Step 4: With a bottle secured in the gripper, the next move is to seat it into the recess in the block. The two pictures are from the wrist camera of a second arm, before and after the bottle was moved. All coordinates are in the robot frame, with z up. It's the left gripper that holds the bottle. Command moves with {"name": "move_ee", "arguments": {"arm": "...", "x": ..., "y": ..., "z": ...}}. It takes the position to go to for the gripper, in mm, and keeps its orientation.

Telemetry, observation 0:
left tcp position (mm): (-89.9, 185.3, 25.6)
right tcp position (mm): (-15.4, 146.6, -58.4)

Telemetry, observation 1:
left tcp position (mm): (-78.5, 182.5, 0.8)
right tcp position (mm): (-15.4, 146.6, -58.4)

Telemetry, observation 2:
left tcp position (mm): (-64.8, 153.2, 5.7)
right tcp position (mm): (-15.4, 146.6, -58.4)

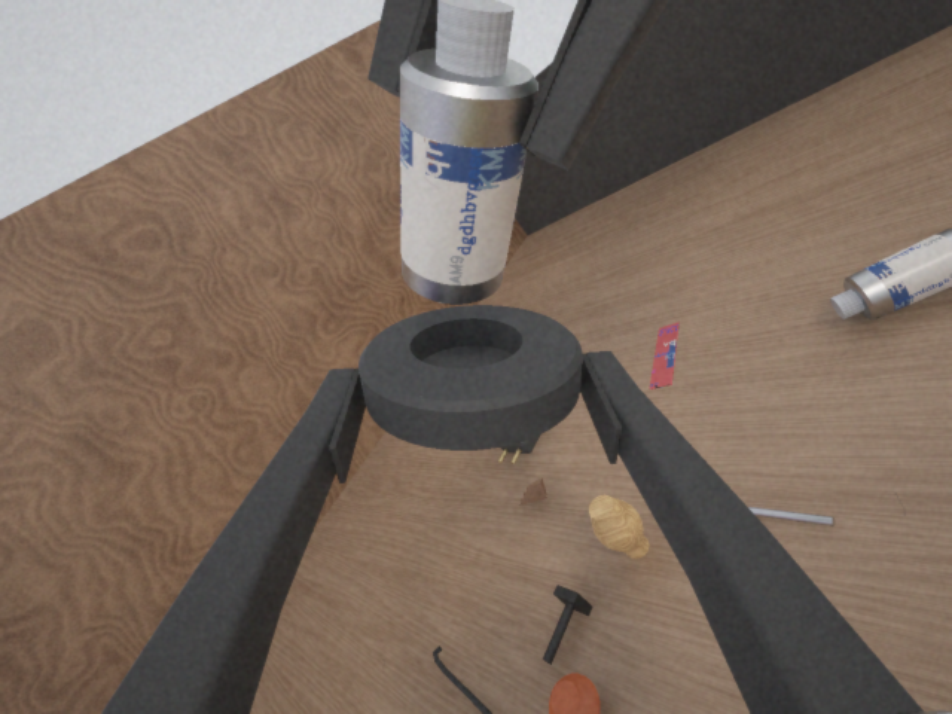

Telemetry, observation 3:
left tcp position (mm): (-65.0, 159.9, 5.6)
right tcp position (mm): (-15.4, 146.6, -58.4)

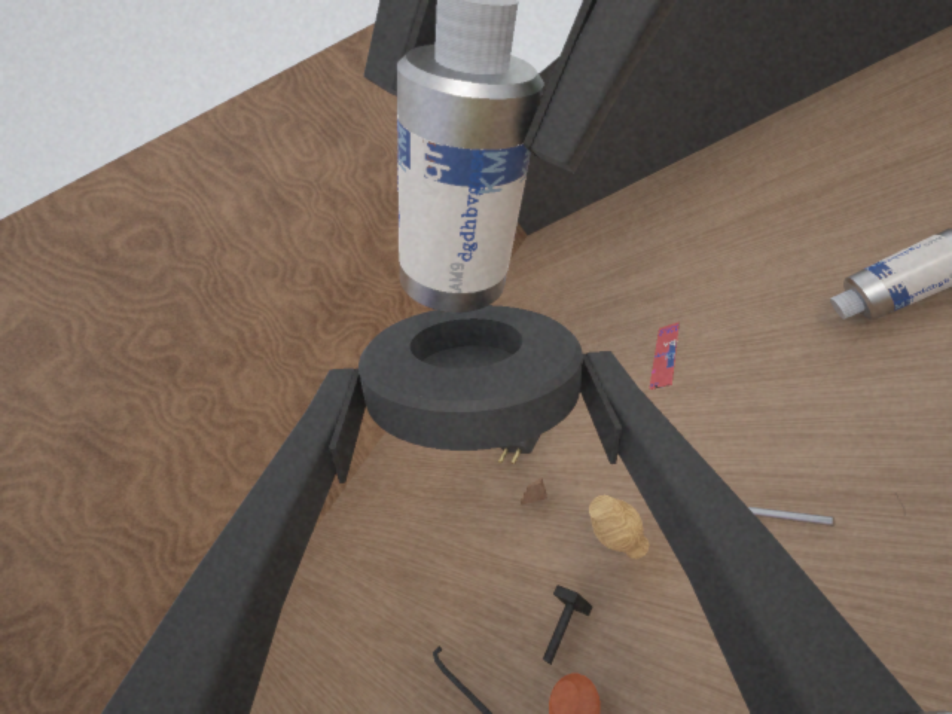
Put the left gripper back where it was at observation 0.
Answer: {"name": "move_ee", "arguments": {"arm": "left", "x": -89.9, "y": 185.3, "z": 25.6}}
